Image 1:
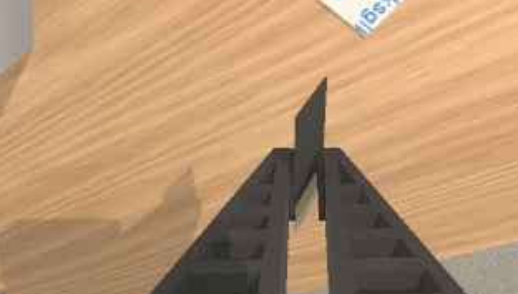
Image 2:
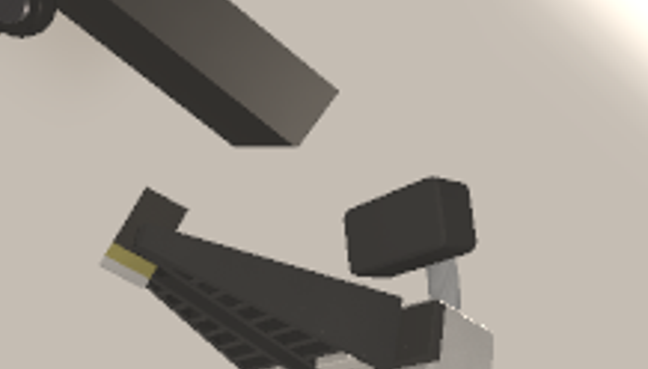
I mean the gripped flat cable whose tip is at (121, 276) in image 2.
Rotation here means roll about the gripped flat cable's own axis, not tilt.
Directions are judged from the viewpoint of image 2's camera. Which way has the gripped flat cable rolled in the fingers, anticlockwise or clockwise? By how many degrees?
anticlockwise, 25°

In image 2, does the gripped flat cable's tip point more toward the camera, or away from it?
toward

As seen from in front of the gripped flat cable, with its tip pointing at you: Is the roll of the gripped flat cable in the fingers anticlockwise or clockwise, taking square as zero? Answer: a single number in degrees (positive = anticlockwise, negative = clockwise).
25

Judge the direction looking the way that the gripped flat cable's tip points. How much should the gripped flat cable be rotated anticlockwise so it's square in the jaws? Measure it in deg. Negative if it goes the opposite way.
25

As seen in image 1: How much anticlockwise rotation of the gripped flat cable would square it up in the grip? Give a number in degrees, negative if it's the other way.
25
